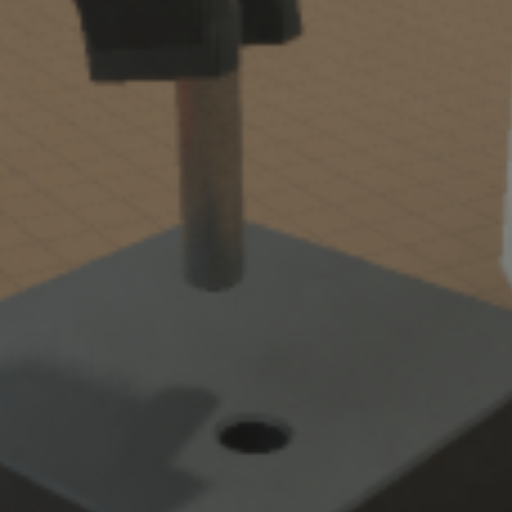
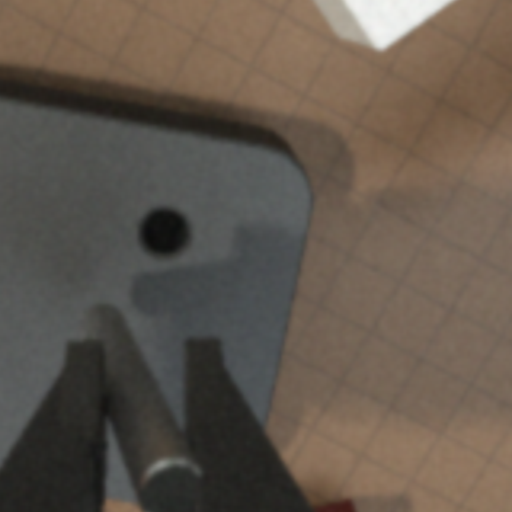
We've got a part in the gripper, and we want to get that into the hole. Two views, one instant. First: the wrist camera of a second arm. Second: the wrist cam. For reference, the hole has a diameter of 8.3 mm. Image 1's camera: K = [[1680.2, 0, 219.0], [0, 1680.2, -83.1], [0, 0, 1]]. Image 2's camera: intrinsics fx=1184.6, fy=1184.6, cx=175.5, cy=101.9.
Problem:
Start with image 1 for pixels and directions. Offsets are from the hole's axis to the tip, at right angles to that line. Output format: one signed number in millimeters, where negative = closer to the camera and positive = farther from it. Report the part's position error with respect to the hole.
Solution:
15.1
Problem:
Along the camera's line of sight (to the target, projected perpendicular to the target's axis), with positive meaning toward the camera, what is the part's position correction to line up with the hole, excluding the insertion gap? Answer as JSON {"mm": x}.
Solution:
{"mm": 15.1}
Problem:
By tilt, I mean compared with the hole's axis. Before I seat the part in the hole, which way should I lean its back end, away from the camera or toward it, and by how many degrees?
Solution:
Away from the camera, by 10 degrees.
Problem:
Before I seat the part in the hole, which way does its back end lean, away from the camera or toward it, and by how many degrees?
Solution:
Toward the camera, by 10 degrees.
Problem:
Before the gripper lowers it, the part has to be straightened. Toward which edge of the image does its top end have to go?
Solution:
Right
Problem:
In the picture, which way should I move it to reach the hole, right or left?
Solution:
right
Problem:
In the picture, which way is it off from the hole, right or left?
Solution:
left
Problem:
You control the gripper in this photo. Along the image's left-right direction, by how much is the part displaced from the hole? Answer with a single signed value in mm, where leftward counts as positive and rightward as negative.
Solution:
+5.3 mm
